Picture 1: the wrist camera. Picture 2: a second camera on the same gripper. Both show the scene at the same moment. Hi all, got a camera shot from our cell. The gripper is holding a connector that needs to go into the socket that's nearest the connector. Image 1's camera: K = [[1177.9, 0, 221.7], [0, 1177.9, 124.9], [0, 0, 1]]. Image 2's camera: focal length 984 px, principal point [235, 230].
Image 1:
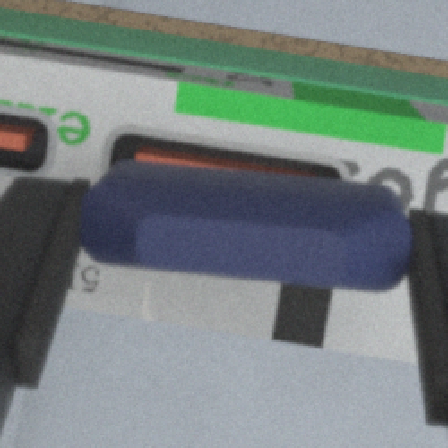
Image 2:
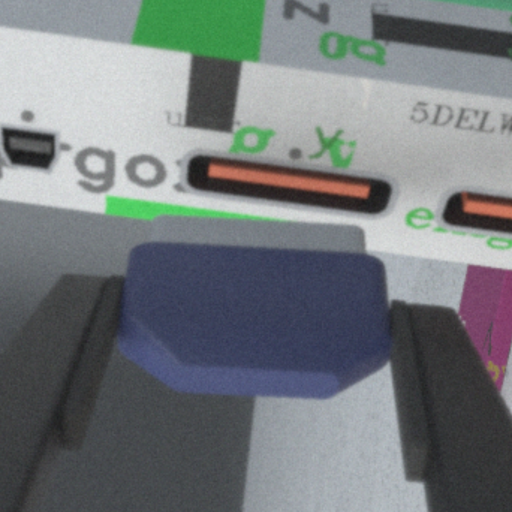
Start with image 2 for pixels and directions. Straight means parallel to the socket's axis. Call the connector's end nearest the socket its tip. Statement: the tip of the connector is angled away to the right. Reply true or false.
false
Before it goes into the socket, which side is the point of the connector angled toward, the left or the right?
It's angled toward the left.
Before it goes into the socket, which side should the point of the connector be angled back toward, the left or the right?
It should be angled back toward the right.
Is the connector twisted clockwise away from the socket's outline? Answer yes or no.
No
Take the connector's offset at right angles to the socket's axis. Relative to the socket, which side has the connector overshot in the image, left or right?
Left
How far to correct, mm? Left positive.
-4.2 mm
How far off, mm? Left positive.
4.2 mm
